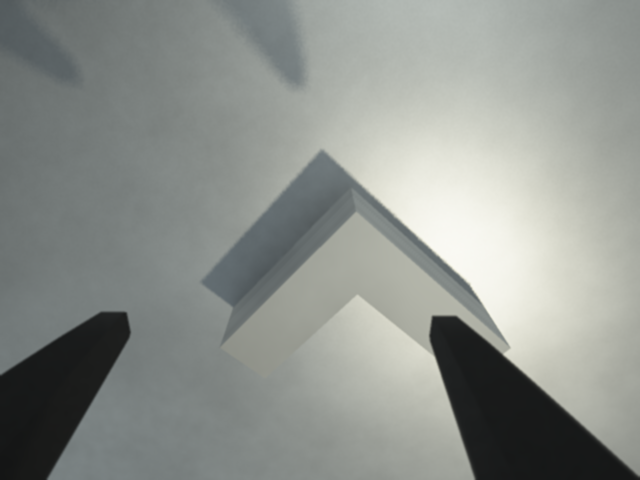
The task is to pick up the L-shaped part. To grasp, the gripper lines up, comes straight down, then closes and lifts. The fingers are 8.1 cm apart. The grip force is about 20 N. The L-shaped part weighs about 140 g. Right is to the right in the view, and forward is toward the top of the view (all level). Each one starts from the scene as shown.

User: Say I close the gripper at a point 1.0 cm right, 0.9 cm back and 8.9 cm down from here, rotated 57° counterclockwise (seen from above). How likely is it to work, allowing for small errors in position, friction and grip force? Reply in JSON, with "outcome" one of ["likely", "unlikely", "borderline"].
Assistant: {"outcome": "unlikely"}

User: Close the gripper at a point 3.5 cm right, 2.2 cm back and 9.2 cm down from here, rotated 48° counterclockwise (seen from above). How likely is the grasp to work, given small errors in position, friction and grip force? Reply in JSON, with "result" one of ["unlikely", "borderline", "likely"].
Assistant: {"result": "unlikely"}

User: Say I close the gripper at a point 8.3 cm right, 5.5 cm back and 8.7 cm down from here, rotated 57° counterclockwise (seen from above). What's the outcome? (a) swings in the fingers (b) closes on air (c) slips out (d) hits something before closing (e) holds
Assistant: e
